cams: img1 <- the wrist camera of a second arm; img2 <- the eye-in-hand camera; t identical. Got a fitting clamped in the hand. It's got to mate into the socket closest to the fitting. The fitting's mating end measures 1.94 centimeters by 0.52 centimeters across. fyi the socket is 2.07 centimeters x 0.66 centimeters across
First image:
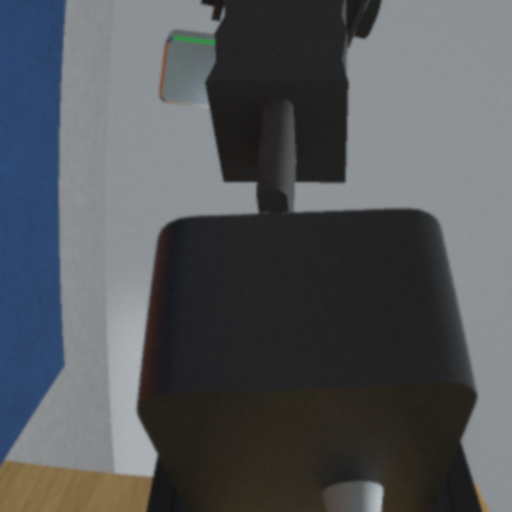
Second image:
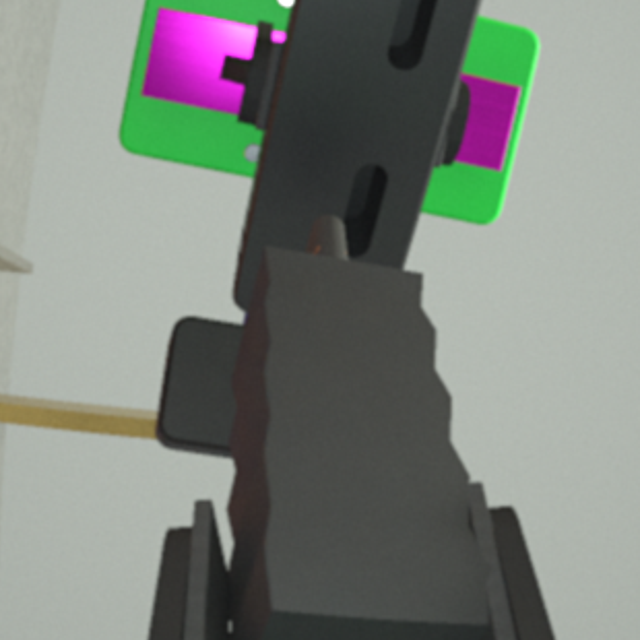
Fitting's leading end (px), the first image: (274, 223)
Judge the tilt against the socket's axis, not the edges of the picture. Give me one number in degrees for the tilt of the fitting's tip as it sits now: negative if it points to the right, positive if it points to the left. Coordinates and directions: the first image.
+3.5°
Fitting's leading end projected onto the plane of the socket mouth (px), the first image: (276, 341)
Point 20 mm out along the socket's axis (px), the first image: (331, 237)
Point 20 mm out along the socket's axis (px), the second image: (369, 257)
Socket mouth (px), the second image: (362, 211)
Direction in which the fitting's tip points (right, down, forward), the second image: [-0.06, -0.53, 0.84]
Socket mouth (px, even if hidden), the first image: (339, 340)
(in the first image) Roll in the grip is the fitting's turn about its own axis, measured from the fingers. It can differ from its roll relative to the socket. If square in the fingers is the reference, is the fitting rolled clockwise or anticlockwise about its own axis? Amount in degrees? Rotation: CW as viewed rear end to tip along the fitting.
Clockwise, 16.6 deg
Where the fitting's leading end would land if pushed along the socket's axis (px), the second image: (316, 205)
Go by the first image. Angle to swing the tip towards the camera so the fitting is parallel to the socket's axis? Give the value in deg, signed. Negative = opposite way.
7.2
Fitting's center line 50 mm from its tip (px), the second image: (334, 476)
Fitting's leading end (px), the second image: (318, 258)
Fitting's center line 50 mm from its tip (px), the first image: (287, 32)
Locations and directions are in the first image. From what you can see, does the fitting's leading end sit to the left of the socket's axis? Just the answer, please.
Yes
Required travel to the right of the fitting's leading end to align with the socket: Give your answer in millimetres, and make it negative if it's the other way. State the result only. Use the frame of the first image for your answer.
9.2
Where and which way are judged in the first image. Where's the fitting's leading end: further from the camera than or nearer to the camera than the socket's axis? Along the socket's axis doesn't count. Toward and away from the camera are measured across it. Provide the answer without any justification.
Nearer
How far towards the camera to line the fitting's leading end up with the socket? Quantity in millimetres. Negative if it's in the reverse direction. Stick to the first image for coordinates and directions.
-0.6
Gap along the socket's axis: 23.2 mm
